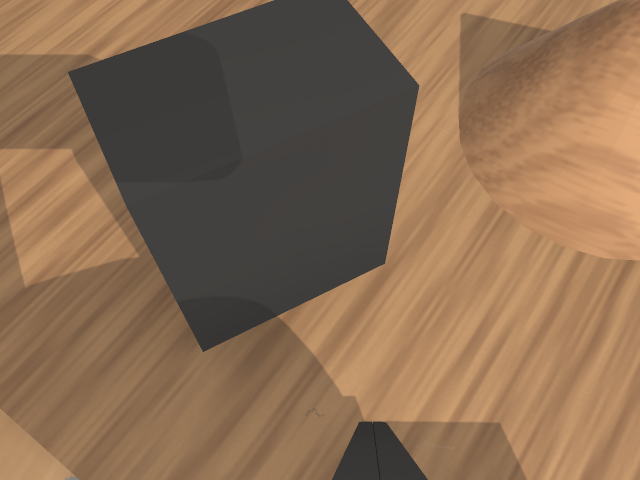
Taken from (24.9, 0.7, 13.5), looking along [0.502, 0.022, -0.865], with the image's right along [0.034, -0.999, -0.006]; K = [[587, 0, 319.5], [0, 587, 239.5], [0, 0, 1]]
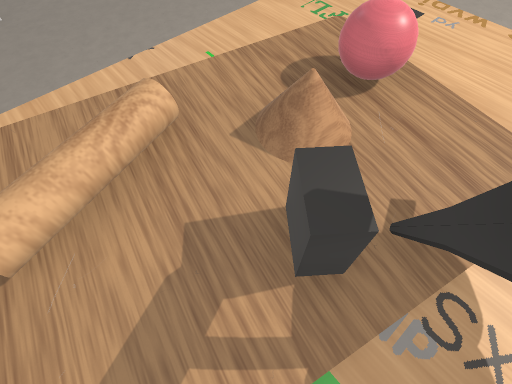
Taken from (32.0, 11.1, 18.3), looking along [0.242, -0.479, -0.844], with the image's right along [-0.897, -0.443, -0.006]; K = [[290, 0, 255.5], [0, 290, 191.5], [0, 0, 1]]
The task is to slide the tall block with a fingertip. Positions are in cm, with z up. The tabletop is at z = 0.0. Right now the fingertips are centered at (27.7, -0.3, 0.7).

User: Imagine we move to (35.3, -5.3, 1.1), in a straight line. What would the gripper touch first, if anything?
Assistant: The cone
